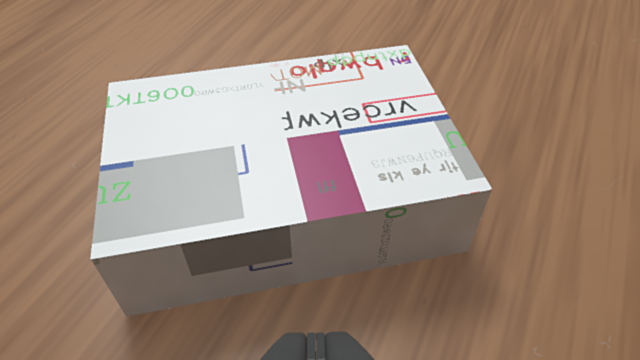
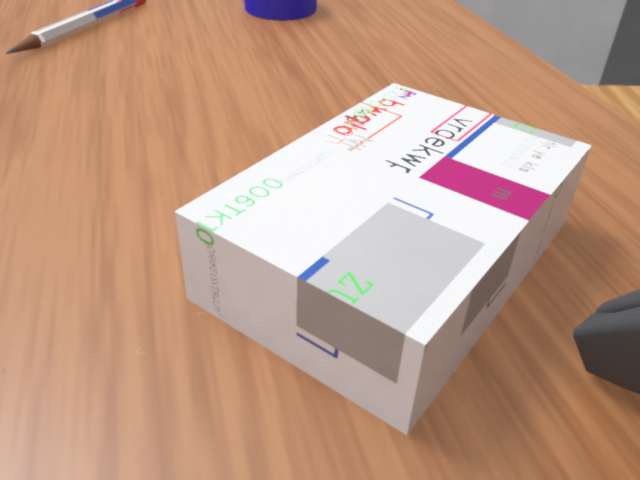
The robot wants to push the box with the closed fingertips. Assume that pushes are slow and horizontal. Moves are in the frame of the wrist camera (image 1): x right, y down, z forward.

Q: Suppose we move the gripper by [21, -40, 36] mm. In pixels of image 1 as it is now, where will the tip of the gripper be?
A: [376, 205]

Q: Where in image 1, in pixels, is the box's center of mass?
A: [283, 164]

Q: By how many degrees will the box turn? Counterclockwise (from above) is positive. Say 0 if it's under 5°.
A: 22

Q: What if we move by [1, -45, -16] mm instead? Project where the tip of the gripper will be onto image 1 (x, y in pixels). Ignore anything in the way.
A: [318, 194]

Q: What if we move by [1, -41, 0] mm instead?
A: [320, 208]
